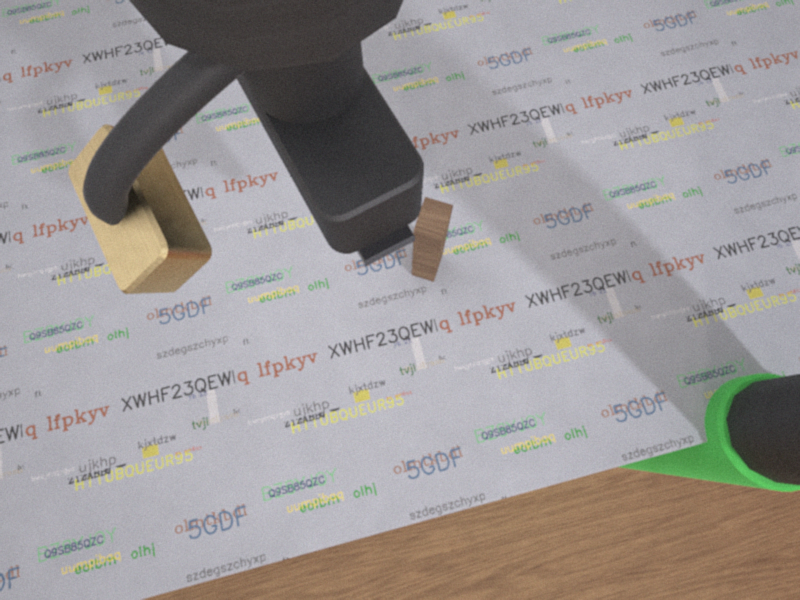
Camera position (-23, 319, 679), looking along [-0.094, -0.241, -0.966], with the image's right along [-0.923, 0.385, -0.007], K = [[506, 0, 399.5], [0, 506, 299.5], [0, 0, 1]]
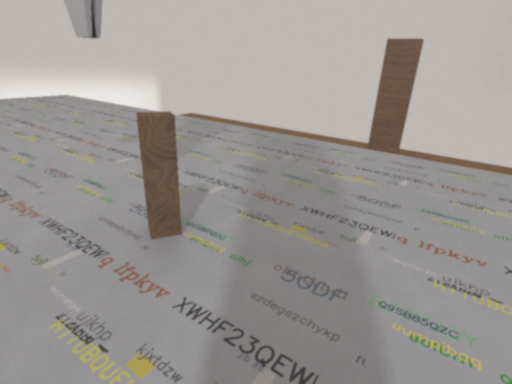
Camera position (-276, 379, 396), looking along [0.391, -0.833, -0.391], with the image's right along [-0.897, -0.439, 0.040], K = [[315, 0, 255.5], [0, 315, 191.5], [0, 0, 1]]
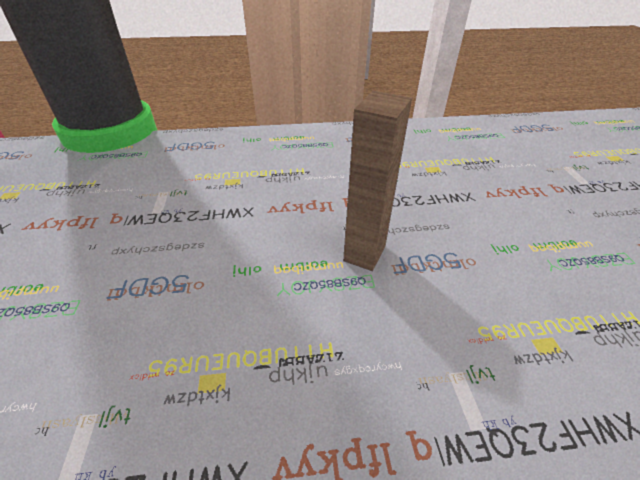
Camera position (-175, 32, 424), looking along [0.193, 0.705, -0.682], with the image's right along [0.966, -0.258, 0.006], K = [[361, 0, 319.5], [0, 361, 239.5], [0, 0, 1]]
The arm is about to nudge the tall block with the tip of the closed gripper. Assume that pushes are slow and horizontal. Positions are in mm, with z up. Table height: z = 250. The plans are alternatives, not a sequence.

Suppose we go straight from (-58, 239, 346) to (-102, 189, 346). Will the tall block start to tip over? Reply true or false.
true

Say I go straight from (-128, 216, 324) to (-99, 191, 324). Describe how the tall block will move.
It starts to tip over.
